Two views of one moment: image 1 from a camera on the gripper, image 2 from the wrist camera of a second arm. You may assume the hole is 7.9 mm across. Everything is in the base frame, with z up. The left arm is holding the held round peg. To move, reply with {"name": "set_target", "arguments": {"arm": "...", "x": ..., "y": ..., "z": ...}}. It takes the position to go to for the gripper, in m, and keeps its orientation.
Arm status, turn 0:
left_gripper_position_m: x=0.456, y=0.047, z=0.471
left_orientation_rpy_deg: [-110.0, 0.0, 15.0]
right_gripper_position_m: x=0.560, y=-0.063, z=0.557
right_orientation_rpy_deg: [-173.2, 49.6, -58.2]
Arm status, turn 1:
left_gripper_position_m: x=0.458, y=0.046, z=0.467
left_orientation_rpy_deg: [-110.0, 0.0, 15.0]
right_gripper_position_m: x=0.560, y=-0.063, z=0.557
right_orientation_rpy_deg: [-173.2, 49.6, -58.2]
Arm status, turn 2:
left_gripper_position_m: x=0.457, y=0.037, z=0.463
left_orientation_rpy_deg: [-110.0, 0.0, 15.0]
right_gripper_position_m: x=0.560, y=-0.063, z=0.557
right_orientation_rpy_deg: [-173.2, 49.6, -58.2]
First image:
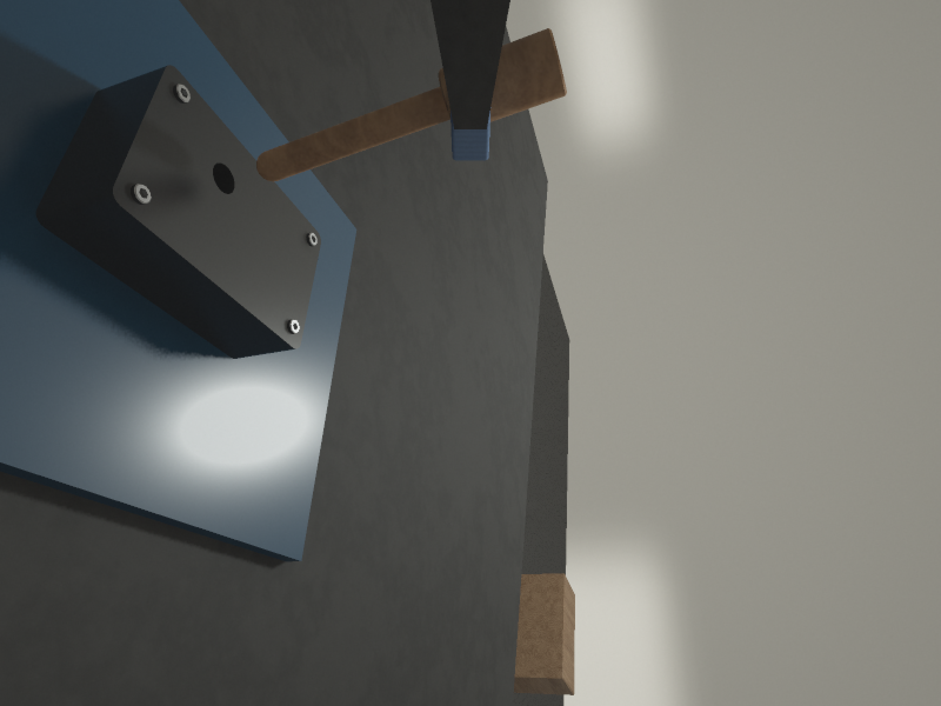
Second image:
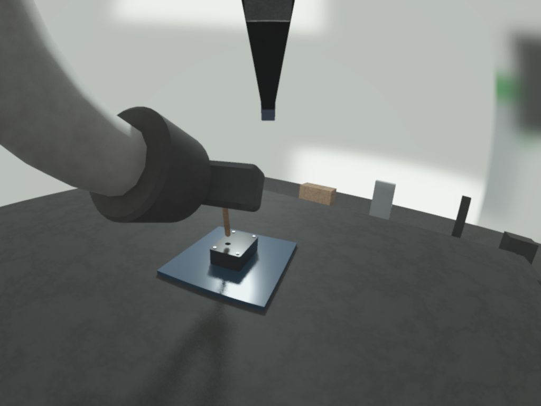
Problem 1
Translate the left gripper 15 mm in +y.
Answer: {"name": "set_target", "arguments": {"arm": "left", "x": 0.457, "y": 0.052, "z": 0.463}}
